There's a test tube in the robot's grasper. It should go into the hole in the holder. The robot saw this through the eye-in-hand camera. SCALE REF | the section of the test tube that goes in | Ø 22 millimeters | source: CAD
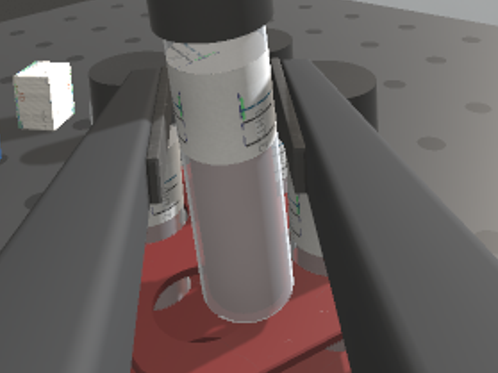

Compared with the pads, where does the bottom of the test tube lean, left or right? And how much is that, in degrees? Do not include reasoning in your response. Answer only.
4° right
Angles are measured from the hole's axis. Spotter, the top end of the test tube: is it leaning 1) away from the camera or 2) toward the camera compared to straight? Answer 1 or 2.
2
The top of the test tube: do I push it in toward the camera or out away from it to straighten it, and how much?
Out away from the camera, 6 degrees
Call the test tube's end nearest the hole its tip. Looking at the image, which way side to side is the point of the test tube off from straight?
Right
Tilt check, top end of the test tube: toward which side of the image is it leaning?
Left
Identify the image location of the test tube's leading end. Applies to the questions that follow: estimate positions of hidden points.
[248, 285]
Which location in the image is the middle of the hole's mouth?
[202, 301]
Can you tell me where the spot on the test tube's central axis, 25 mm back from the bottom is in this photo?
[236, 196]
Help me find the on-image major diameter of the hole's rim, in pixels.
101
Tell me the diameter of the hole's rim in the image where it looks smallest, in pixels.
76
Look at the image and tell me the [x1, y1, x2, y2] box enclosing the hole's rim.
[151, 266, 252, 342]
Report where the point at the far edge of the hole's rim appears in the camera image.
[201, 266]
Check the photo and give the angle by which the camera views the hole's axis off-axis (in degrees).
51
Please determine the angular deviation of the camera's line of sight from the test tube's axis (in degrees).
45
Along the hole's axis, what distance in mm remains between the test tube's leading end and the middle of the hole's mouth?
3 mm
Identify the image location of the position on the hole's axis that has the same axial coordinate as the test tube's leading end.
[201, 288]
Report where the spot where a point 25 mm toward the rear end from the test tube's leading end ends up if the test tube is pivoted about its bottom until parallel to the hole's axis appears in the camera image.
[241, 188]
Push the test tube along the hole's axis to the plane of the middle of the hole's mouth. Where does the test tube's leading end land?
[248, 297]
